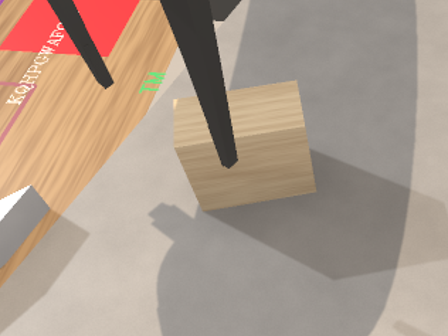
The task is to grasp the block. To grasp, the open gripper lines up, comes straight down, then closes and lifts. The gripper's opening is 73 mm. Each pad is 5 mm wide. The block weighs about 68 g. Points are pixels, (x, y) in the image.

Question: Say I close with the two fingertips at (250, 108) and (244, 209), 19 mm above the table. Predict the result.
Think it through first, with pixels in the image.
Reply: Way in: clear.
The fingers overlap it by 34 mm from their tips.
Width at the pads: 34 mm
Once gripped, the pads press on it about 5° from head-on.
Weight: about 68 g
Center of mass: (248, 147), 2 mm horizontally from the middle of where it's gripped
The pads can hold that.
Answer: It's held firmly, and lifts cleanly.
